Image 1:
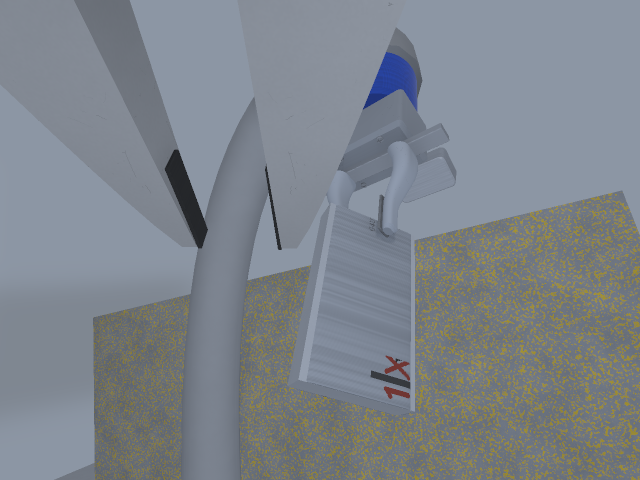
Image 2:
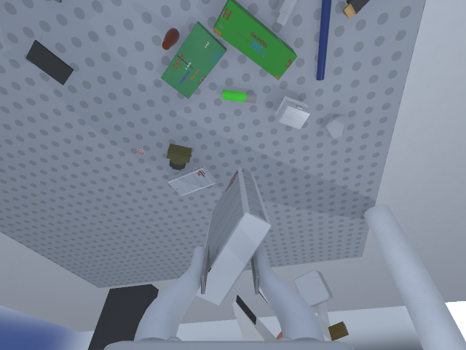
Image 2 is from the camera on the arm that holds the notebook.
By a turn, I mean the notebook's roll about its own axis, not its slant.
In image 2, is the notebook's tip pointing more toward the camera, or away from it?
Away
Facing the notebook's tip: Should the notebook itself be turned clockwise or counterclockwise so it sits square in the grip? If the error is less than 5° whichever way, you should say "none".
Clockwise
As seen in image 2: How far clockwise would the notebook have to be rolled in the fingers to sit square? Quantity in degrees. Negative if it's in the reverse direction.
-29
